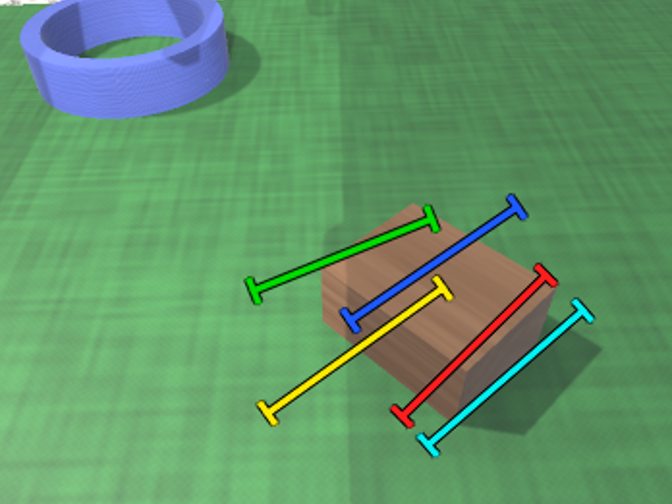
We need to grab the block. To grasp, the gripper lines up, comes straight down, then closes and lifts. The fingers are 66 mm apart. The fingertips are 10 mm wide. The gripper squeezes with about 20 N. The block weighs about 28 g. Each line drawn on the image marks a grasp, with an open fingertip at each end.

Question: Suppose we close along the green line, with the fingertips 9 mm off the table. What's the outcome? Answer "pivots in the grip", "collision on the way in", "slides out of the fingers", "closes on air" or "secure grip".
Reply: slides out of the fingers
